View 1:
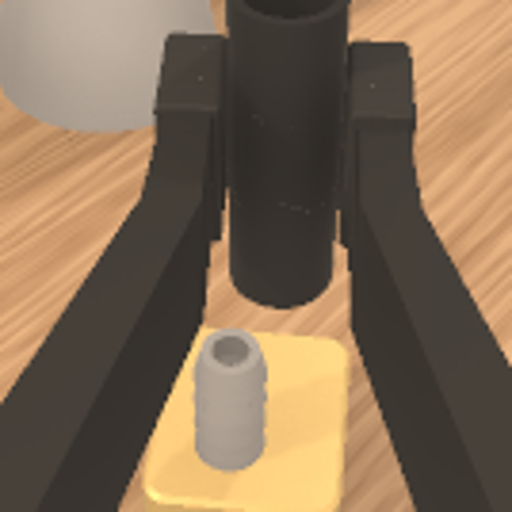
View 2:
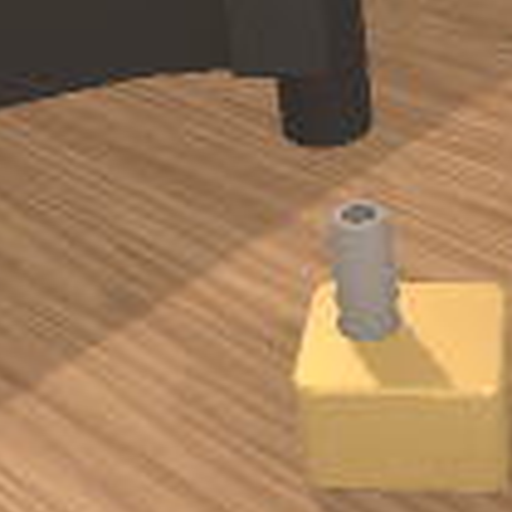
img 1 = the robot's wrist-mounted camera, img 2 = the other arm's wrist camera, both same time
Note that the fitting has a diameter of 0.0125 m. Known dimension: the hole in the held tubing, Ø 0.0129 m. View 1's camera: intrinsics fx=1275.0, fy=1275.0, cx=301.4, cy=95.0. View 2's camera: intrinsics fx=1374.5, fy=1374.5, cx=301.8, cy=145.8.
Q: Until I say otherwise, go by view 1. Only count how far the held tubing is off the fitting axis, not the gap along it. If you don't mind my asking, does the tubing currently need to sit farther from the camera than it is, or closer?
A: farther
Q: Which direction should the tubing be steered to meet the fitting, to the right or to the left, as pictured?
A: It should be steered to the left.
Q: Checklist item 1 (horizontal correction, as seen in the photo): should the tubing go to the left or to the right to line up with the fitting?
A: Left
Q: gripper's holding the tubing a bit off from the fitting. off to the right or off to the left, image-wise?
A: to the right
